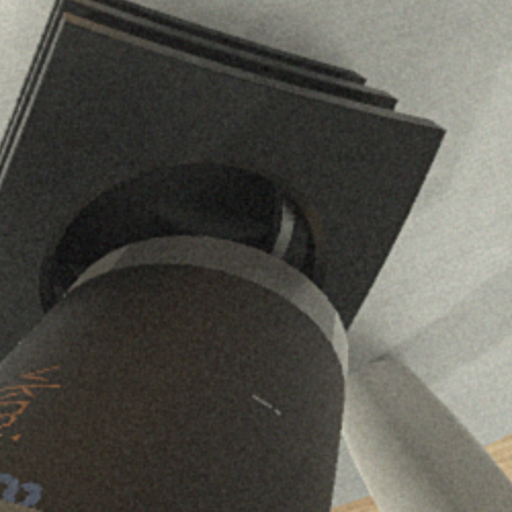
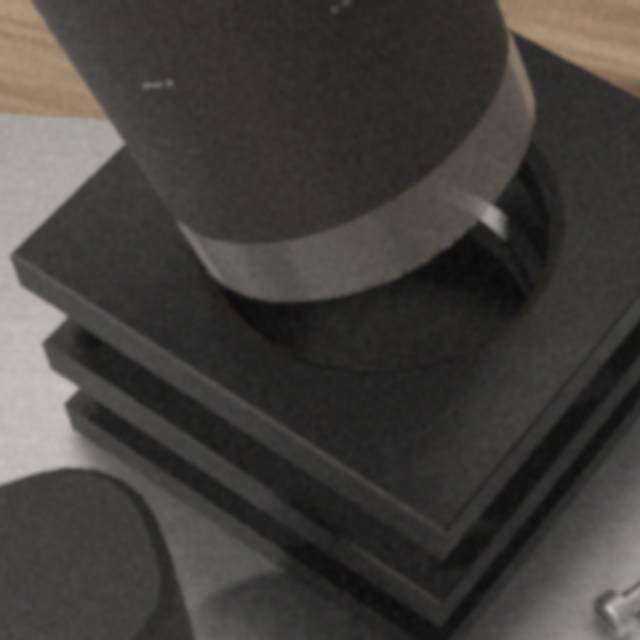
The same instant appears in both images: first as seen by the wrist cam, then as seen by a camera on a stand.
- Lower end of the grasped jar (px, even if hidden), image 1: (201, 350)
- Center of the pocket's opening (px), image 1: (188, 283)
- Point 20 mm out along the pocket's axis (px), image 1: (208, 343)
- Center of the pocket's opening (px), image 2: (377, 217)
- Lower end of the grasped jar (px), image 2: (363, 173)
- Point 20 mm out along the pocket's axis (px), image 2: (374, 119)
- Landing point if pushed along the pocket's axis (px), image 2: (366, 245)
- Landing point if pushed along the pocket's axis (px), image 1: (186, 304)
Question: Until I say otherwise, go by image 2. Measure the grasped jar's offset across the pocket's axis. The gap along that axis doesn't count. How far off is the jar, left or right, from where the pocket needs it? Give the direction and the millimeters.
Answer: 2 mm left
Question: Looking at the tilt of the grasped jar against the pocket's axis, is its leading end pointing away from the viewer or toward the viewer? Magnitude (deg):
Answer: 11° toward
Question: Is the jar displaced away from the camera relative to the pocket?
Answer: No
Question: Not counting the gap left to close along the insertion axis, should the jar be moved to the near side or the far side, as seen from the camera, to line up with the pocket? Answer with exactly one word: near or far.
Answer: far
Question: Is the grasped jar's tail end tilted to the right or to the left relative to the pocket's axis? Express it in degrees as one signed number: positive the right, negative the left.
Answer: -21
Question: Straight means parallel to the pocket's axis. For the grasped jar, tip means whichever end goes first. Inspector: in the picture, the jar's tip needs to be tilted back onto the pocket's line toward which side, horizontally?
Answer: Left
